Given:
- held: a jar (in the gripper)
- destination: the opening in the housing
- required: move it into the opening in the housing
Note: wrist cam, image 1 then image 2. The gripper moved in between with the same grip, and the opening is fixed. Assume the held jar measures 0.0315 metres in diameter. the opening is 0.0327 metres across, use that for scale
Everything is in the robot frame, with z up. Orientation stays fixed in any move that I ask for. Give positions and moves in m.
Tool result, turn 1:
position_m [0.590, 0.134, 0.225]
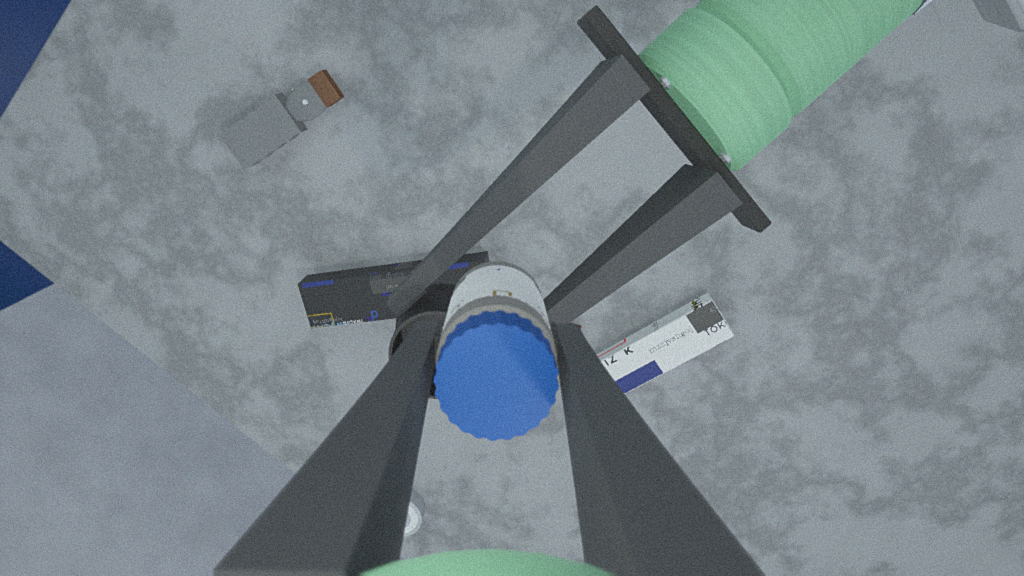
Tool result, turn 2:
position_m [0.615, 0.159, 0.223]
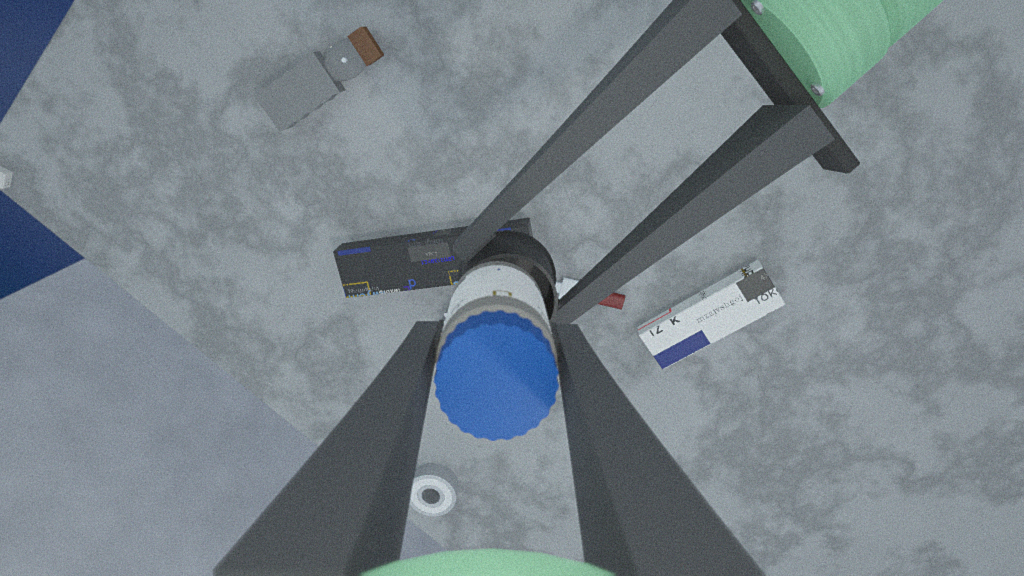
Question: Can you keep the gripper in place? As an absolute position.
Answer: [0.615, 0.159, 0.223]
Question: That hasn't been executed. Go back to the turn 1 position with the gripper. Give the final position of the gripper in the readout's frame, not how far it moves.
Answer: [0.590, 0.134, 0.225]
